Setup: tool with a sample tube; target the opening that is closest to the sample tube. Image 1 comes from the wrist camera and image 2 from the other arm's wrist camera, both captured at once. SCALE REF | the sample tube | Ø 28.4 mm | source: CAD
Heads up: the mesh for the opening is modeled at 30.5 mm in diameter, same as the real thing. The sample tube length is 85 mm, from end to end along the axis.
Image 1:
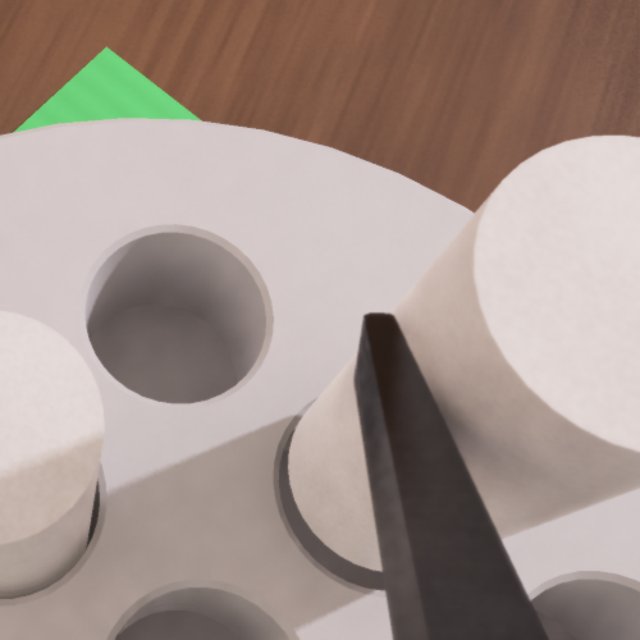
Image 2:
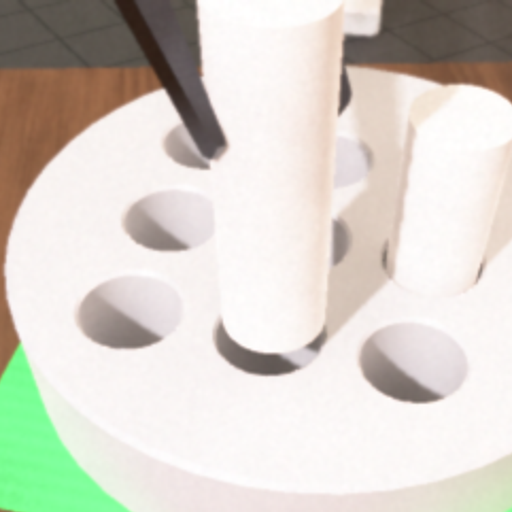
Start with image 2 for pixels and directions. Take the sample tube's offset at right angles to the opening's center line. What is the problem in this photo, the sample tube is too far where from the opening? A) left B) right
B
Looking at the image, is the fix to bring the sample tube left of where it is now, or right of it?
The fix is to bring it left.
